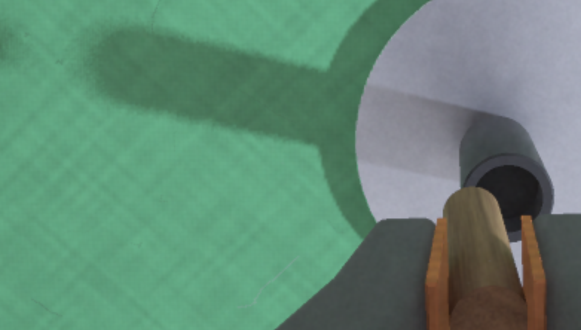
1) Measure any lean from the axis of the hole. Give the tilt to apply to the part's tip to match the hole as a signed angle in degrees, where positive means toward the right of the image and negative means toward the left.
+2°
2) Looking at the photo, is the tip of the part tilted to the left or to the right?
To the left.
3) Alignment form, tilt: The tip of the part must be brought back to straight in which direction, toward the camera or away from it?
The tip must be brought back 2° away from the camera.
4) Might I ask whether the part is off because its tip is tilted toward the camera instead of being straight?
Yes
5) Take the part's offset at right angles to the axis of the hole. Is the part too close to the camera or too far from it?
Too close
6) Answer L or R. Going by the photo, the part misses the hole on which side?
L
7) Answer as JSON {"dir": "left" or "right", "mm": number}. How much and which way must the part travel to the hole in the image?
{"dir": "right", "mm": 6.2}
